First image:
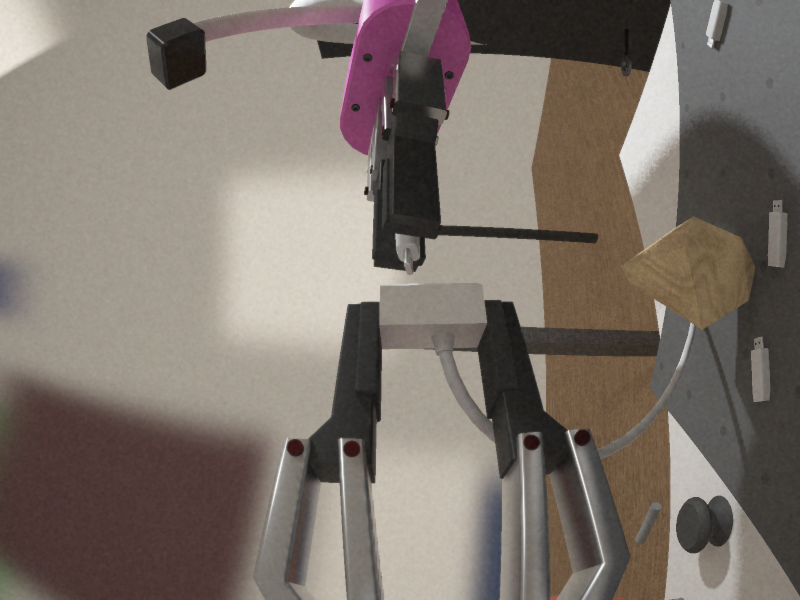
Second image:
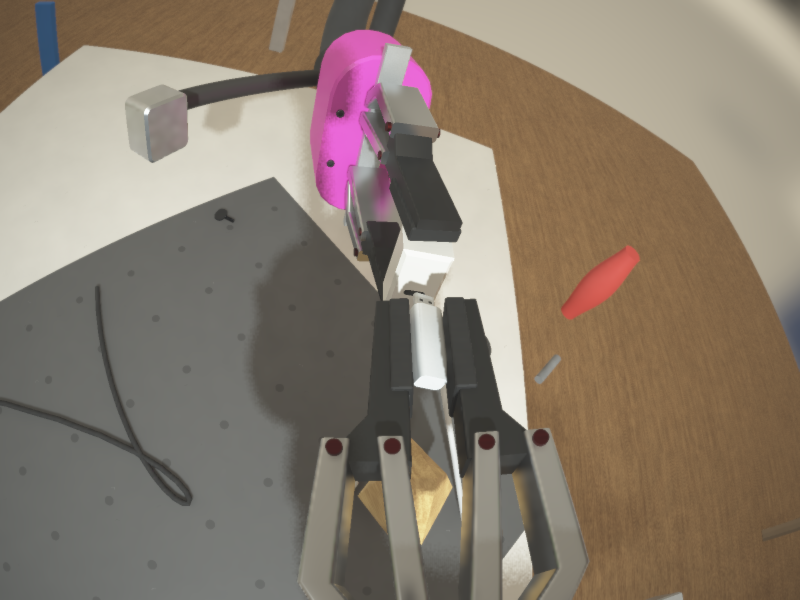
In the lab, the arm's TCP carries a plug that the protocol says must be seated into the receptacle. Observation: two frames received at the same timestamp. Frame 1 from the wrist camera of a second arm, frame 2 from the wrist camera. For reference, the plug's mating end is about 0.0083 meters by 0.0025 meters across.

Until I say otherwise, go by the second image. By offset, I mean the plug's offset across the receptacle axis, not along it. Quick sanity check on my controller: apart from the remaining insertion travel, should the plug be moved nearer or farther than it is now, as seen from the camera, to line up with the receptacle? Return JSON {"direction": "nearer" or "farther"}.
{"direction": "farther"}

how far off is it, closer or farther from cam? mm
closer, 10.5 mm

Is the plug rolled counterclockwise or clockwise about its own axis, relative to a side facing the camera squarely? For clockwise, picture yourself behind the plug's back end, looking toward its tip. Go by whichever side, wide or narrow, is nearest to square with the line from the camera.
clockwise

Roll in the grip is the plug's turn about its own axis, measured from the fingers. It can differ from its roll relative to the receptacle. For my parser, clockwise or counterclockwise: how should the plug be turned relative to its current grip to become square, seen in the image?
counterclockwise

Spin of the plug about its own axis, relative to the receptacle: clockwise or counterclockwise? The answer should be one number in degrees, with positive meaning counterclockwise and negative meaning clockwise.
-11

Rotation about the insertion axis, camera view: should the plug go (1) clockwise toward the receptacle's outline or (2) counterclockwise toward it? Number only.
2

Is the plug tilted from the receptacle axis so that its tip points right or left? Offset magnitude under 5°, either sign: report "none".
none

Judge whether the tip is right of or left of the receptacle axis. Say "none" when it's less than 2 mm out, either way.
right

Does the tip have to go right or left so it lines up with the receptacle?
left
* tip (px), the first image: x=408, y=269
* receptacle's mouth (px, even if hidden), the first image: x=440, y=295
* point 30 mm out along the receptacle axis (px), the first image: x=435, y=229
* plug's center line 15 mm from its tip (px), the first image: x=407, y=237
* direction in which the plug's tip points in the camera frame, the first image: [0.01, 0.86, -0.51]
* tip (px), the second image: x=423, y=296
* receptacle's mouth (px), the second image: x=414, y=293
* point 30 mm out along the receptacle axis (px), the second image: x=418, y=355
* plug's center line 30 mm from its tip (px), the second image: x=429, y=365
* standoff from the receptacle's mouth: 11.4 mm
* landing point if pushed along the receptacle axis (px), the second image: x=421, y=274
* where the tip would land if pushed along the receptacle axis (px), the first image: x=409, y=296
